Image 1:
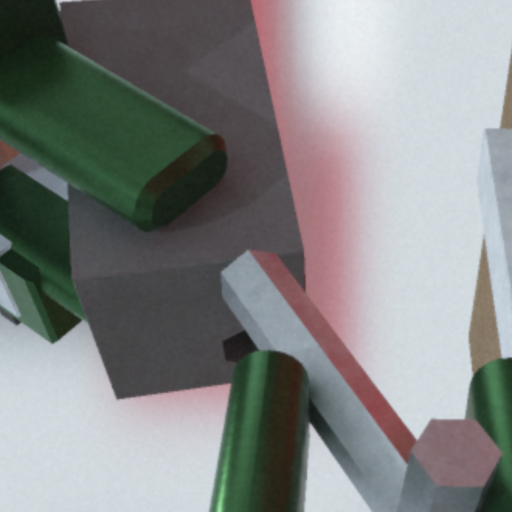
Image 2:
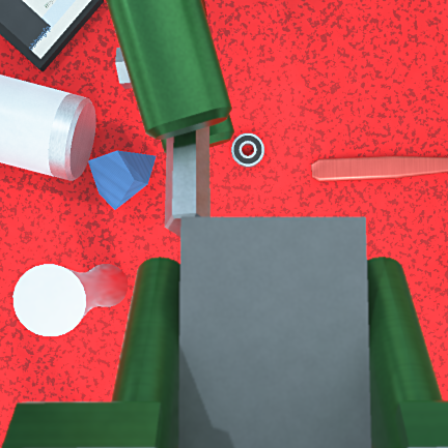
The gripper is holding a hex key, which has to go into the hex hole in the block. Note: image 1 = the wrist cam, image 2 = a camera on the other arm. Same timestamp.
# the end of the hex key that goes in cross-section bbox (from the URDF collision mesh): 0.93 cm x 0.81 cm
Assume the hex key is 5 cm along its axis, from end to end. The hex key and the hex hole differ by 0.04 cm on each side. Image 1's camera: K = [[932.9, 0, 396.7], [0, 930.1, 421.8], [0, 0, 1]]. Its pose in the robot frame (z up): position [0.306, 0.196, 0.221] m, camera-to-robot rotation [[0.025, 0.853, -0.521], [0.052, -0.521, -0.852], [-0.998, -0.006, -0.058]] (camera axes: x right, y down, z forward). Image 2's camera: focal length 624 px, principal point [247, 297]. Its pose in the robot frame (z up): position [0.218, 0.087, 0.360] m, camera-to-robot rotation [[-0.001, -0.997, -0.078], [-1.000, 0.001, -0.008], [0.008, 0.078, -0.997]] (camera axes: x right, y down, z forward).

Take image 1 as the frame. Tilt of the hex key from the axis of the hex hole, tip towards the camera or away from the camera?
Away

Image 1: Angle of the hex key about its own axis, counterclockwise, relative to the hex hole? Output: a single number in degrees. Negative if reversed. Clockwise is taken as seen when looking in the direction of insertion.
-5

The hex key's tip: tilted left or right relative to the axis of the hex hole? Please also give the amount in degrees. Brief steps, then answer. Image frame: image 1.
Tip at [246, 272]
30 mm back along its center line: [362, 431]
If it were straight, that would be at [279, 462]
The difference has a component of 87.4 px right
At about 8.33 px/mm, that's 87.4 / 8.33 = 10.5 mm
Its tail end leans asin(10.5 / 30) = 20° that way, so its tip points left
Final answer: 20° left

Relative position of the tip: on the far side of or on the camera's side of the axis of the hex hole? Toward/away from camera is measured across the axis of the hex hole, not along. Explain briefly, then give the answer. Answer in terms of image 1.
Image 1: tip at [246, 272], hex hole at [252, 347]
Image 2: tip at [187, 227], hex hole at [296, 243]
Let g be the gap along the axis, d the offset away from image 1's camera, and s the offset to the right in image 1
s ≈ 1.0 mm
In image 1 it looks -10.1 mm out along the axis: 0.81 g + 0.59 d = -10.1
In image 2 it looks -21.6 mm across the axis (right is positive): 0.99 d - 0.11 s = -21.6
Solving: g = 3.3 mm, d = -21.7 mm
Final answer: Camera's side

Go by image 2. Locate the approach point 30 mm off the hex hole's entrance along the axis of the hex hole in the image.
[295, 98]

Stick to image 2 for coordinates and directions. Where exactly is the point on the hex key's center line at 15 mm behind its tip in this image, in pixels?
[187, 167]

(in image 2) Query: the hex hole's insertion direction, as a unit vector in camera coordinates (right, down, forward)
[0.00, 0.99, -0.11]

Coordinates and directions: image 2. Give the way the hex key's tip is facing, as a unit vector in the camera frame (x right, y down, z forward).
[0.04, 0.89, -0.45]

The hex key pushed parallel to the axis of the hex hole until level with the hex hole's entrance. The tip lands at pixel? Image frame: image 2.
[187, 244]

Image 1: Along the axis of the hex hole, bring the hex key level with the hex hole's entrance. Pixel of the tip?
[243, 253]
